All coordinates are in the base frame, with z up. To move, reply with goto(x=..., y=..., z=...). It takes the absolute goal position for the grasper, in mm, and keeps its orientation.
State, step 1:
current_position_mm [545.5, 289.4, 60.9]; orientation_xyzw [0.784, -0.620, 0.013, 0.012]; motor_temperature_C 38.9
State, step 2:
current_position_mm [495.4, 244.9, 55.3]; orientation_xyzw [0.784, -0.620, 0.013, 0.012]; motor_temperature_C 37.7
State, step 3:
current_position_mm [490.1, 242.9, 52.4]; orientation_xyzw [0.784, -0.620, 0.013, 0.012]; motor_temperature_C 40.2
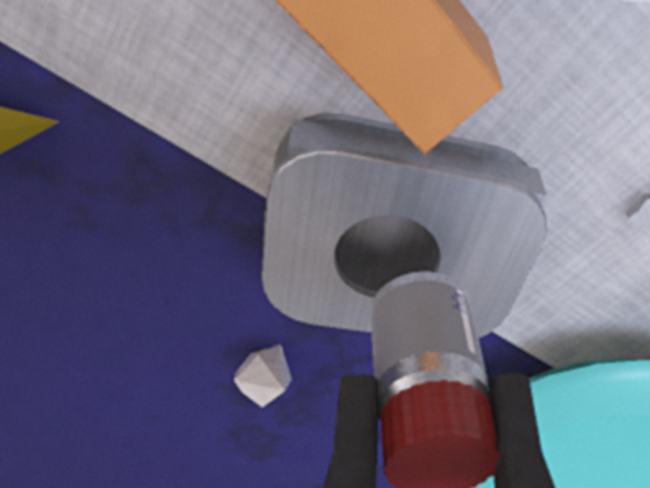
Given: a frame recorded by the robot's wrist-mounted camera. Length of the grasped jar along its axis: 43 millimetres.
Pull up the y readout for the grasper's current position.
242.9 mm
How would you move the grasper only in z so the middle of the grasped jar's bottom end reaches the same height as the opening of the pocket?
goto(x=490.1, y=242.9, z=42.0)
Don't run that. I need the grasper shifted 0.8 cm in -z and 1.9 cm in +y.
goto(x=490.1, y=261.9, z=44.4)
